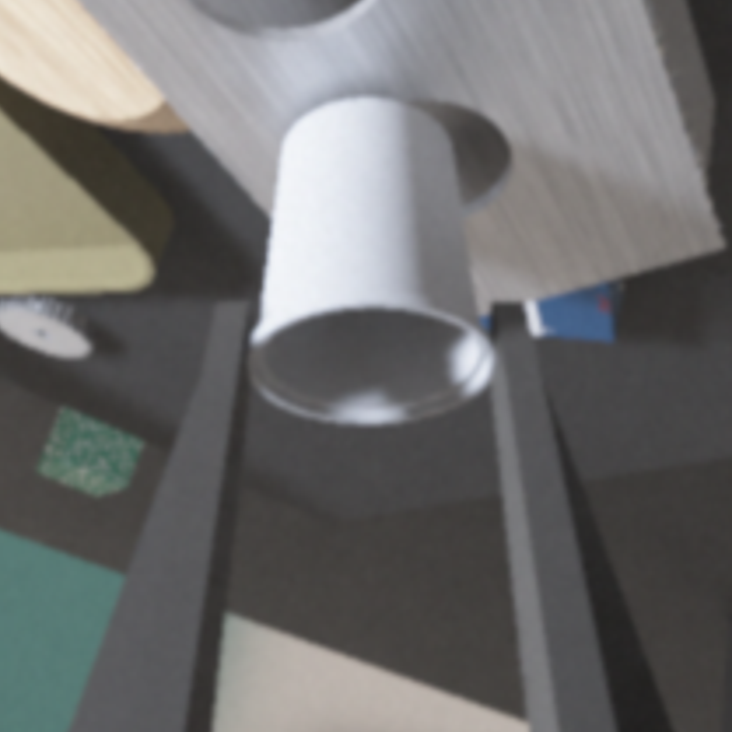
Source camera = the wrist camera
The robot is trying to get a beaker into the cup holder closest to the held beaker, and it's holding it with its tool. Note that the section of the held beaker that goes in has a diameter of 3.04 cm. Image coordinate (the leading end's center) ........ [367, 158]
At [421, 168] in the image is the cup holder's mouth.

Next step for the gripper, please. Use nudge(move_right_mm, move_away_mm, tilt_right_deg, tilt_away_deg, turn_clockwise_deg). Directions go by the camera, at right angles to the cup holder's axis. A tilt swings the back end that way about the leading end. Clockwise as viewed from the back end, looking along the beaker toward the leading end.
nudge(9.7, 4.0, 0, -3, 0)
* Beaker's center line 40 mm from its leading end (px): [371, 352]
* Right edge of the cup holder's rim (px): [512, 165]
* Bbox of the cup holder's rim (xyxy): [331, 100, 513, 227]
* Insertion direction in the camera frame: [-0.01, -0.81, 0.58]
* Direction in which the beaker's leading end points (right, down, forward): [-0.01, -0.84, 0.54]
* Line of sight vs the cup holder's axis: 47°
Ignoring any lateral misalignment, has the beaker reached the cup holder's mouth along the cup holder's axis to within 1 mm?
Yes
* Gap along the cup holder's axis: 1 mm
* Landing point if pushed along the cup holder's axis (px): [367, 154]
